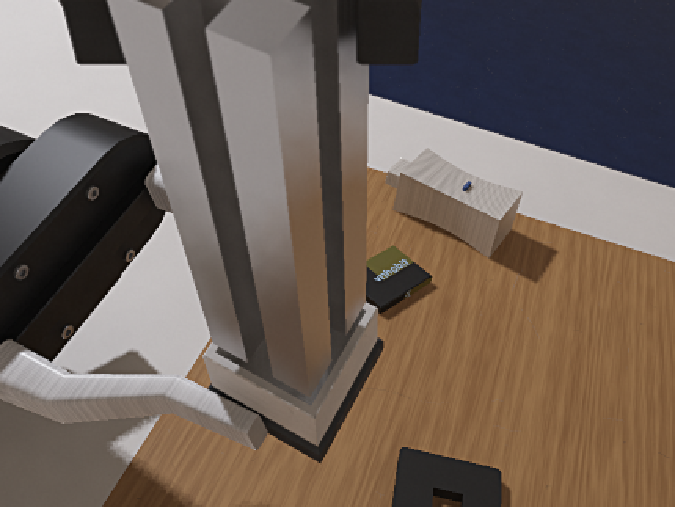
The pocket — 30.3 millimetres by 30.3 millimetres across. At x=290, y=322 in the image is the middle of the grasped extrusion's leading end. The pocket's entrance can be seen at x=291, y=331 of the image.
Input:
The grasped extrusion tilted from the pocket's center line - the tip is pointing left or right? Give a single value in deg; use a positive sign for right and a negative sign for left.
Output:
-0.1
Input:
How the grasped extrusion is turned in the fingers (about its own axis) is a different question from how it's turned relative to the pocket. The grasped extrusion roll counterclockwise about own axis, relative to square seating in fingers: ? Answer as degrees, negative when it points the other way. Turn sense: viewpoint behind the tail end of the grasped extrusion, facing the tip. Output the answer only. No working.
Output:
-28.8
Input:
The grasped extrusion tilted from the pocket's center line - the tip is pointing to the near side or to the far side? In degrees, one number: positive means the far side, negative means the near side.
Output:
0.2
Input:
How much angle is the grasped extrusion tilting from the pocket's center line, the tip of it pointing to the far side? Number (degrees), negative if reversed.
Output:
0.2
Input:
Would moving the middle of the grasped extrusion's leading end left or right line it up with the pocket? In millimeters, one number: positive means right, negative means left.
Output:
0
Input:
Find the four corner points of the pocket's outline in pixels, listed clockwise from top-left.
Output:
x=274, y=264, x=366, y=310, x=311, y=406, x=214, y=352
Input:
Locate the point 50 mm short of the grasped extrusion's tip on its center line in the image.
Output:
x=277, y=223
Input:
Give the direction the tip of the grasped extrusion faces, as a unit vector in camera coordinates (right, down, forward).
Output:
[0.00, 0.65, 0.76]
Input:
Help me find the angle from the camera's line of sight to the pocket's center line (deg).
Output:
25.4 degrees
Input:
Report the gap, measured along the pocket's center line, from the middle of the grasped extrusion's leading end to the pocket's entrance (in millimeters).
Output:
5 mm
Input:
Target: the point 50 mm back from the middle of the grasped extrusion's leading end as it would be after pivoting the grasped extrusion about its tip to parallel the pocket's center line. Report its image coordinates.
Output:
x=276, y=223
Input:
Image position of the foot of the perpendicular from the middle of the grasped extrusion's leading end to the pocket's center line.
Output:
x=290, y=322
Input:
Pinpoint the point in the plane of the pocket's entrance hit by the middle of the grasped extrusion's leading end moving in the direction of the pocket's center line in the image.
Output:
x=291, y=331
